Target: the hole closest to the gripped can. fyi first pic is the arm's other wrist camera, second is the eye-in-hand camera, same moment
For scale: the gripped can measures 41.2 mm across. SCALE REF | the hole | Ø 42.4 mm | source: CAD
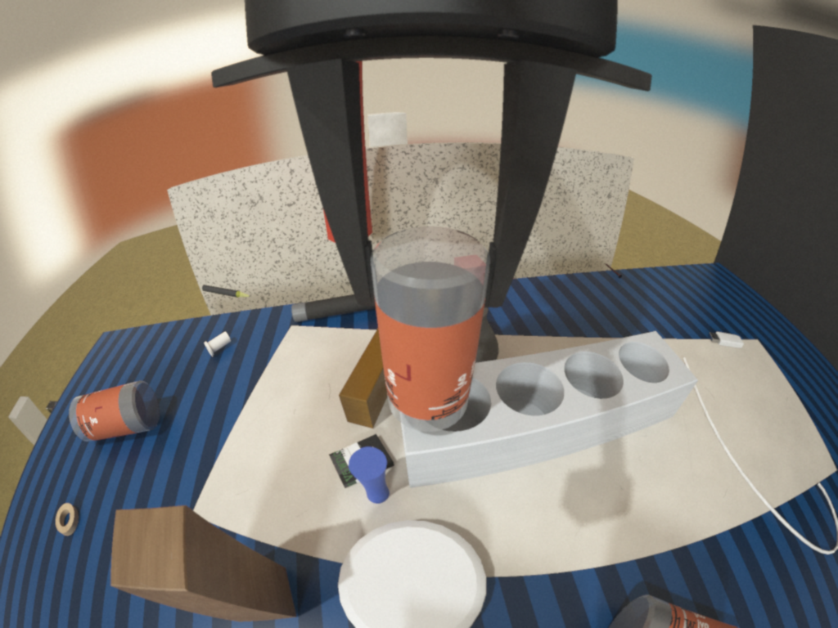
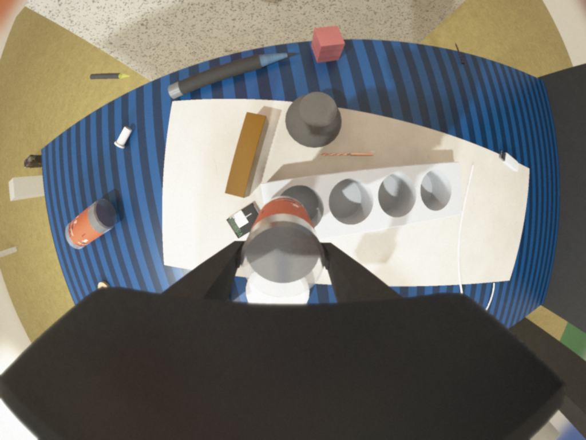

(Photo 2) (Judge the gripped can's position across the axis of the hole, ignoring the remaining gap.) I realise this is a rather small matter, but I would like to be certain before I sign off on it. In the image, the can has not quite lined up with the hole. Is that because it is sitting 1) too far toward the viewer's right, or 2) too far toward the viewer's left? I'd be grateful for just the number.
2
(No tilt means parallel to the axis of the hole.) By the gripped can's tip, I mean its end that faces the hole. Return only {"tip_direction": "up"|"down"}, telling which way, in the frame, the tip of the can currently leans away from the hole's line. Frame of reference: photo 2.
{"tip_direction": "up"}
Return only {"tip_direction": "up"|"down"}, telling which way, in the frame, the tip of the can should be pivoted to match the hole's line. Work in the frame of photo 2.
{"tip_direction": "down"}
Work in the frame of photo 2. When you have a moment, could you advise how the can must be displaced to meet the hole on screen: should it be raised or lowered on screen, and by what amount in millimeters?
Raised, 7.6 mm
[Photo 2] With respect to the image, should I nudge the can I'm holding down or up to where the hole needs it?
up
